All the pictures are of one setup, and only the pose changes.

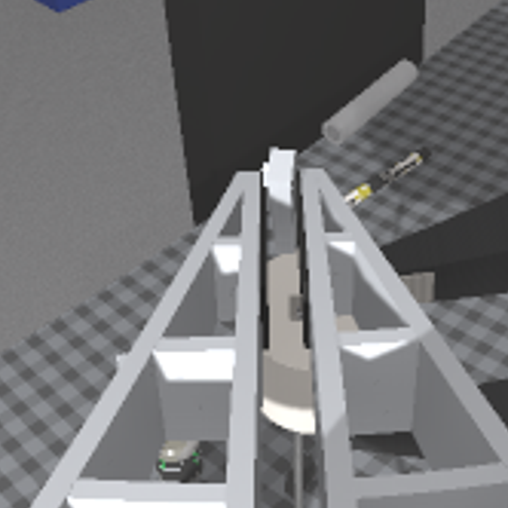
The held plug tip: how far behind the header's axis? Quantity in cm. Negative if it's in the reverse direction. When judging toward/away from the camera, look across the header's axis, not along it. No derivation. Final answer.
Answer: 0.32

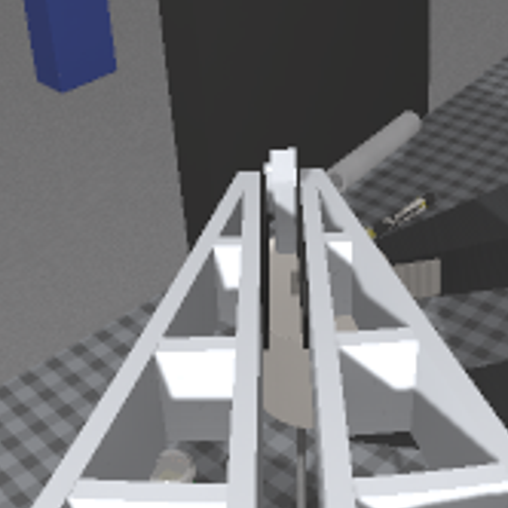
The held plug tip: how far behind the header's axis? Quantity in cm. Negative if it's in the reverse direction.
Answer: 0.06

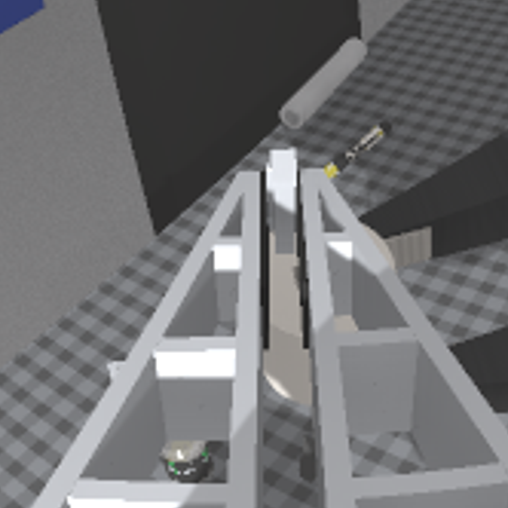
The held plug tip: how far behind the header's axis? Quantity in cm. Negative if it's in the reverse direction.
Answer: -0.05

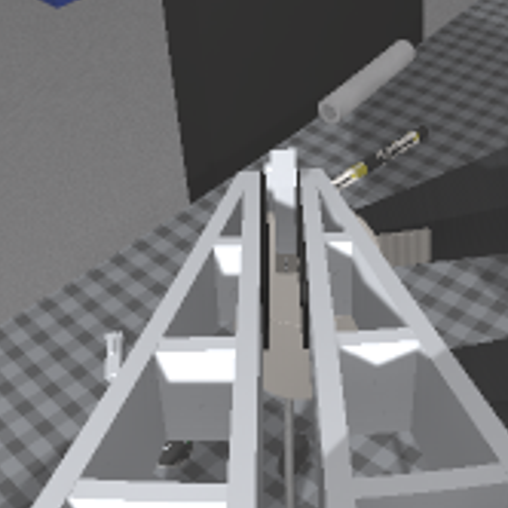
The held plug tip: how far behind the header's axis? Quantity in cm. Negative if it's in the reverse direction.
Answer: 0.00

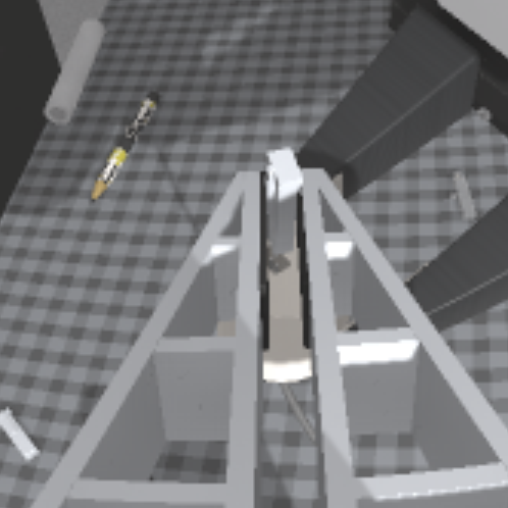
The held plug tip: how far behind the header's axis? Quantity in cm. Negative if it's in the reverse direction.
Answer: -0.13
